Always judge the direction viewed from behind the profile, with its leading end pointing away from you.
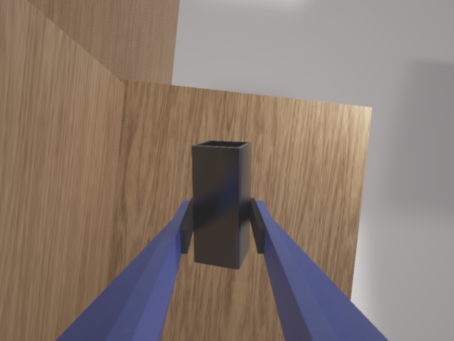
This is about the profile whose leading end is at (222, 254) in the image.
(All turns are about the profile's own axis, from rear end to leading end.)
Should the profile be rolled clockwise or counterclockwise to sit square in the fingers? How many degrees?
Counterclockwise, 18°
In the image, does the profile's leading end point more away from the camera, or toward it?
Away
